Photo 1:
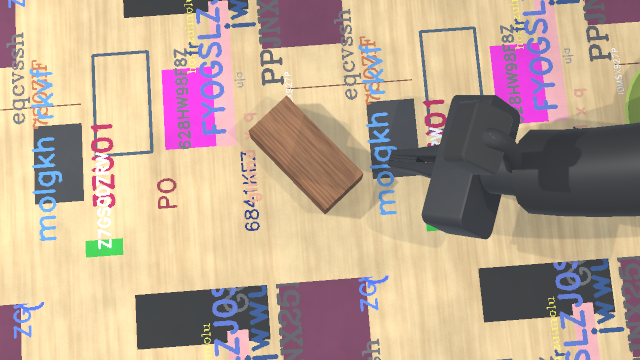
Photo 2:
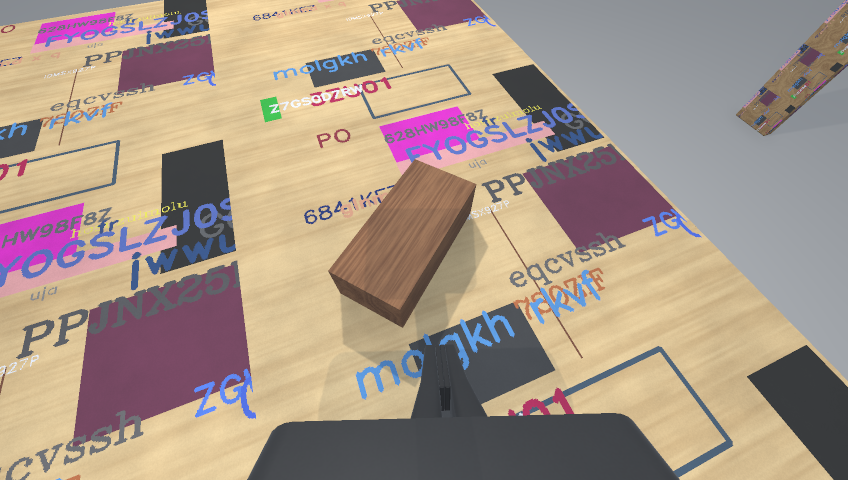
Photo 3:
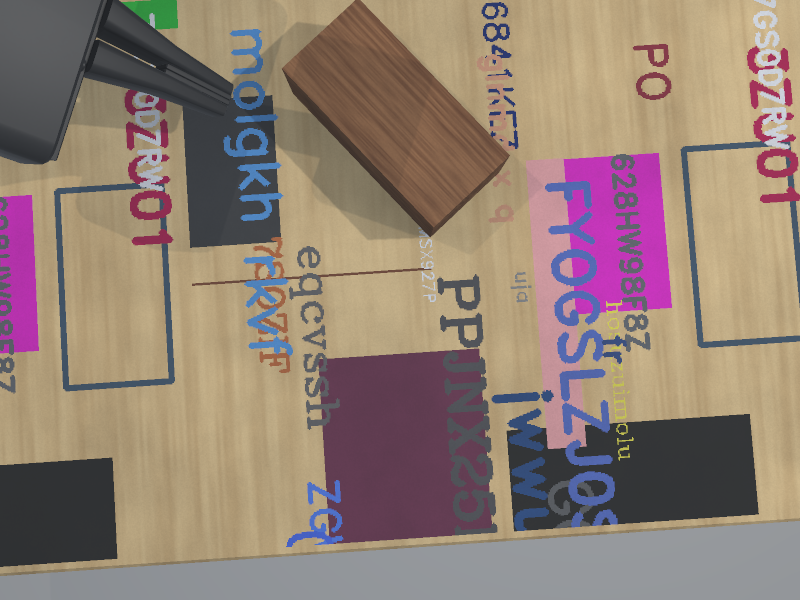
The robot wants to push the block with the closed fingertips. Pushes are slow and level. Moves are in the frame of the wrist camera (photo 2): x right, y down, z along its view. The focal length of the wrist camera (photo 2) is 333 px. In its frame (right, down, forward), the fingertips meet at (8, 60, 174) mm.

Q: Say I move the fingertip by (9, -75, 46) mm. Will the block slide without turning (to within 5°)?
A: No.
